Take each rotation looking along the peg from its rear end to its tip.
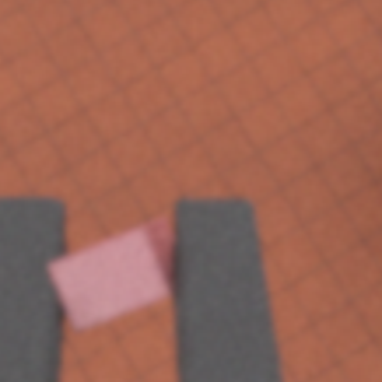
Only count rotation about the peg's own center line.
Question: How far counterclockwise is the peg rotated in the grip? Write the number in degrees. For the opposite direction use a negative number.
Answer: +22
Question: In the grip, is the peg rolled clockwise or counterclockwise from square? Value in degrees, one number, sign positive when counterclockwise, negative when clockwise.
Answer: +22
